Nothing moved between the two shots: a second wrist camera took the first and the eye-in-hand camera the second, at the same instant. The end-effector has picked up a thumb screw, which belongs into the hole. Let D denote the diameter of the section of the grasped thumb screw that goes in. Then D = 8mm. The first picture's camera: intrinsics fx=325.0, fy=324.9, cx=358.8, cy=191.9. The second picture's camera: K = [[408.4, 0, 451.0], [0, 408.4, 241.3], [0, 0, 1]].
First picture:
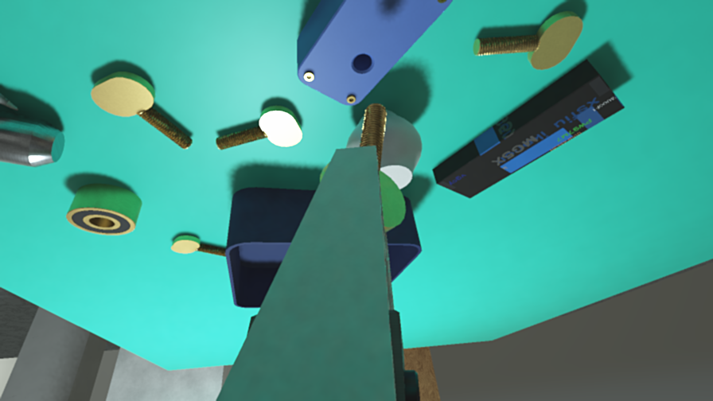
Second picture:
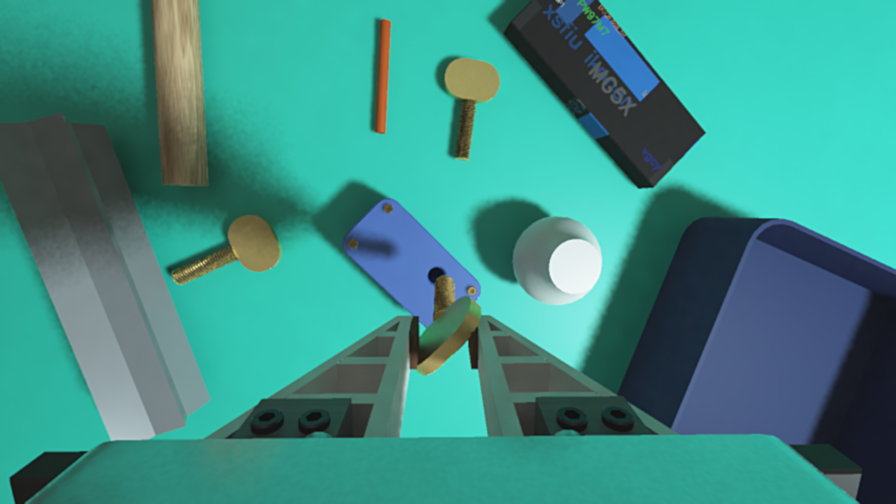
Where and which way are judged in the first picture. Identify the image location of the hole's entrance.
x=362, y=63
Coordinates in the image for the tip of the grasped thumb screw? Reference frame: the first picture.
x=376, y=111
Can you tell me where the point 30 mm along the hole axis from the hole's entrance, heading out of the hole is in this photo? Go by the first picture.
x=372, y=112
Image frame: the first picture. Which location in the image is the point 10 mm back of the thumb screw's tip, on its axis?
x=373, y=128
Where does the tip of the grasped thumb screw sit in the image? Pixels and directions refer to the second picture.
x=444, y=284
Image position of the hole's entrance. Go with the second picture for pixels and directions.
x=436, y=275
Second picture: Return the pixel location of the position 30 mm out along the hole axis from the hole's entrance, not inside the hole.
x=444, y=287
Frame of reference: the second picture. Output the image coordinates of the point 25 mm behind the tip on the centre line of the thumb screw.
x=444, y=312
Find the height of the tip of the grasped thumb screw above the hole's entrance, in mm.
29.8
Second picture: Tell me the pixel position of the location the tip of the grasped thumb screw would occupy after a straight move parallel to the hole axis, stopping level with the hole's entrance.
x=436, y=272
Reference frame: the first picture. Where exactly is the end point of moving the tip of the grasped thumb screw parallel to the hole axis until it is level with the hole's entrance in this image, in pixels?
x=366, y=63
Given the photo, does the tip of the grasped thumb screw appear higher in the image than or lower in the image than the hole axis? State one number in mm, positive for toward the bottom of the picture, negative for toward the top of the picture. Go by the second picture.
-1.5
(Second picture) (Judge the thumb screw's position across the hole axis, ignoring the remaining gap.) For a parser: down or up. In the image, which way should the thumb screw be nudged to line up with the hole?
down
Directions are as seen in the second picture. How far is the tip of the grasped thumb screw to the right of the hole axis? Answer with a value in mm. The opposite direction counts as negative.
+0.3
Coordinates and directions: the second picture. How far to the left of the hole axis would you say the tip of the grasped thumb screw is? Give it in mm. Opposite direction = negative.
-0.3
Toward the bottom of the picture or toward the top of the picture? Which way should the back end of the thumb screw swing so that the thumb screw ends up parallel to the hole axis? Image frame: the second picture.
up
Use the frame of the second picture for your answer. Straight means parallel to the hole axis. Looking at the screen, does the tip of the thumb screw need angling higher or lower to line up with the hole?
Lower
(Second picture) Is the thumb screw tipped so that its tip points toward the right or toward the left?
Its tip points toward the right.
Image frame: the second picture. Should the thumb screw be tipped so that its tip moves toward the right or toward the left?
Its tip should move toward the left.
